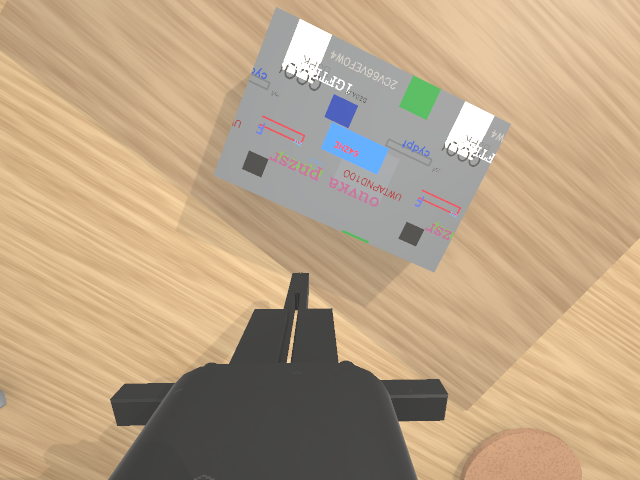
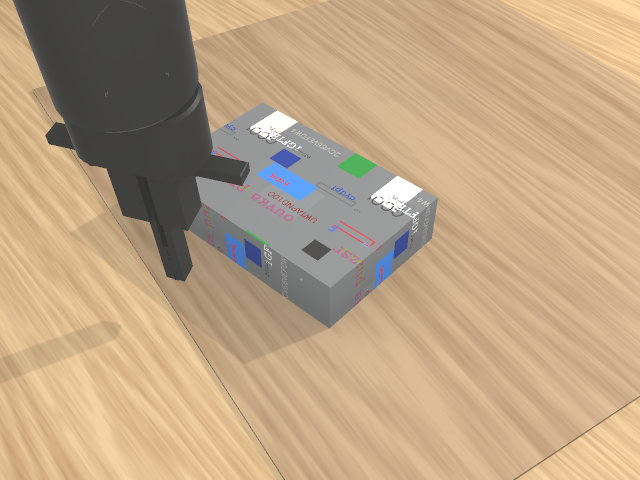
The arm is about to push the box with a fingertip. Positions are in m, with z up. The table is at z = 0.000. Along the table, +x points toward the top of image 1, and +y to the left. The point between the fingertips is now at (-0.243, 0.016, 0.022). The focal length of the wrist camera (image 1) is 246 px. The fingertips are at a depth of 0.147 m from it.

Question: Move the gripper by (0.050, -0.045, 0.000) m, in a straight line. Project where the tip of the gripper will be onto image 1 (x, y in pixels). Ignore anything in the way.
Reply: (379, 194)

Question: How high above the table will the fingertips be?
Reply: 0.022 m

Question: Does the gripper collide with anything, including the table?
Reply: Yes
